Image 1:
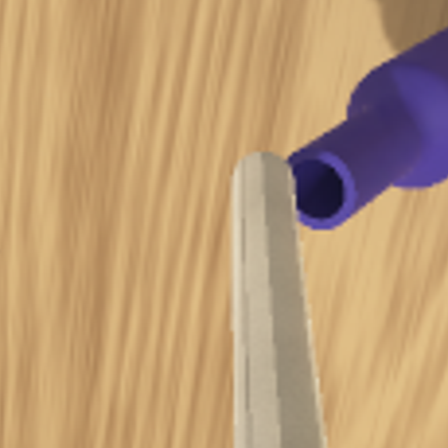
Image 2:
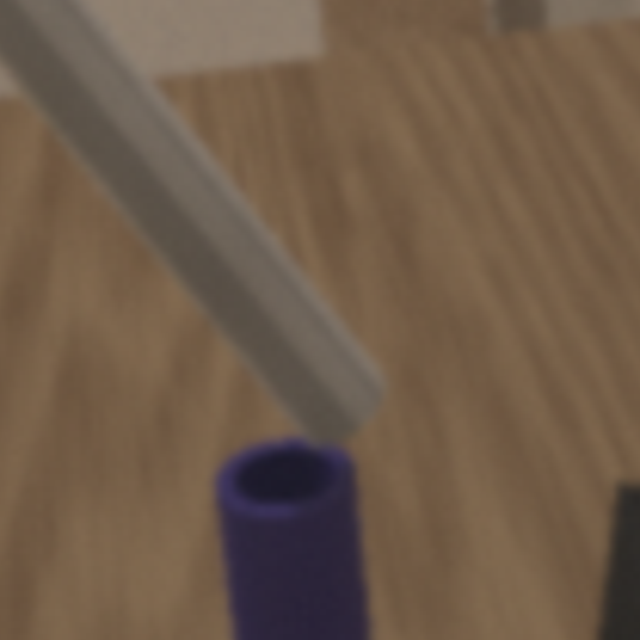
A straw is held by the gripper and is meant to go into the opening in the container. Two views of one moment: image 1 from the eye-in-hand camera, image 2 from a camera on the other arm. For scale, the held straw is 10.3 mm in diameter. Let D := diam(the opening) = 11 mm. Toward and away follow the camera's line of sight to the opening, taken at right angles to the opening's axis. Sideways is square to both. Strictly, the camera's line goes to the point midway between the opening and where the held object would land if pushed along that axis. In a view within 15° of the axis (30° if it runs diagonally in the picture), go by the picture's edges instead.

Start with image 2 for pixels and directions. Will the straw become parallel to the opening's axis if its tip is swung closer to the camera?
Yes

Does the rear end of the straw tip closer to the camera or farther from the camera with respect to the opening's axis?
Closer

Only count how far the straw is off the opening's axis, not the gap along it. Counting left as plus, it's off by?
-6.8 mm

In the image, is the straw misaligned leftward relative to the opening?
No

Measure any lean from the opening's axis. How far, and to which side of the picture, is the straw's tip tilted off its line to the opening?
28° to the right

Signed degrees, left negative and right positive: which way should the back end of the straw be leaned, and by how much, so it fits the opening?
+28°

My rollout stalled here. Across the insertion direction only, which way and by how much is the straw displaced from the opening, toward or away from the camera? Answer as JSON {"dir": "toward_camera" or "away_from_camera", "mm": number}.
{"dir": "toward_camera", "mm": 1.7}
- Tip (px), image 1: (262, 179)
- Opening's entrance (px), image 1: (316, 189)
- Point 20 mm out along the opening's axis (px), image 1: (262, 226)
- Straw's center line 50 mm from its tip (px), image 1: (270, 306)
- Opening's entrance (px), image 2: (285, 476)
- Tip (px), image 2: (343, 406)
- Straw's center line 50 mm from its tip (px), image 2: (60, 54)
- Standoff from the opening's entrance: 8.3 mm
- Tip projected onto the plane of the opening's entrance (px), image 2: (350, 477)
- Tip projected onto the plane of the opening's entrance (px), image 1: (284, 165)

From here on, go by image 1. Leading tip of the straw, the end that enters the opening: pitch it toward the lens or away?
Toward the lens

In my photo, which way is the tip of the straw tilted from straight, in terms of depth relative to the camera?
Away from the camera
